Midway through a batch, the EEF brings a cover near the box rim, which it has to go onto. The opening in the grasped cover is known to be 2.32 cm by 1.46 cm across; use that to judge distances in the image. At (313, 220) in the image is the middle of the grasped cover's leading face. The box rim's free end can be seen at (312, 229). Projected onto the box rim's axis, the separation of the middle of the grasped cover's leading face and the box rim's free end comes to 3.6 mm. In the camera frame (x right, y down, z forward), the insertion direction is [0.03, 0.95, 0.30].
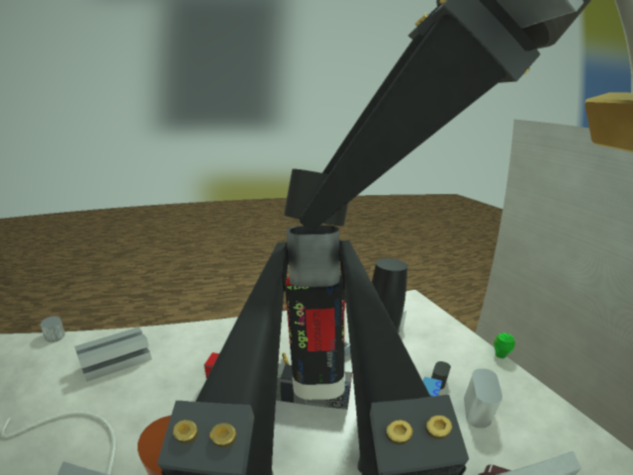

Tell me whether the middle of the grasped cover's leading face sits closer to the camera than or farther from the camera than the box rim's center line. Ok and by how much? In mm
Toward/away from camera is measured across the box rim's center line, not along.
1.7 mm farther
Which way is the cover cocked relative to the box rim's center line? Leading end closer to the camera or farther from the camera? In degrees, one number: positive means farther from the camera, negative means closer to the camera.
-12.1
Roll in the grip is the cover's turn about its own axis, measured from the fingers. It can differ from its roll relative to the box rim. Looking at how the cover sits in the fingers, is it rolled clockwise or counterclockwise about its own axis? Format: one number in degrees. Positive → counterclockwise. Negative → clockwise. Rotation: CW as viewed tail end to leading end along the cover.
-2.0
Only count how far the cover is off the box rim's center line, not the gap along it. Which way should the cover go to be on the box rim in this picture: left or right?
left
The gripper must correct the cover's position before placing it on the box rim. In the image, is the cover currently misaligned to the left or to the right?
To the right
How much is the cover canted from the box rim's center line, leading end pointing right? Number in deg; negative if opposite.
-12.2
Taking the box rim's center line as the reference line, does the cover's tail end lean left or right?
Right
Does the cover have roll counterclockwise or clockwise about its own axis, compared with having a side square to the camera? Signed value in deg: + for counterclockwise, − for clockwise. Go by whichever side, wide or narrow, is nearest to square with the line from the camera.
-1.1
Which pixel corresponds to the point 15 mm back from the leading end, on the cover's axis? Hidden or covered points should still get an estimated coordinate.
(320, 186)
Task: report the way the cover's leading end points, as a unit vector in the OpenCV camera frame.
[-0.18, 0.98, 0.09]
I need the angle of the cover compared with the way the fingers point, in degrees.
33.6
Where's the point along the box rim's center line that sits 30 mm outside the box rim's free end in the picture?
(310, 159)
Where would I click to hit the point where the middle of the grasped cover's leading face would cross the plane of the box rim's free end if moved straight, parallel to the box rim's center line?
(314, 228)
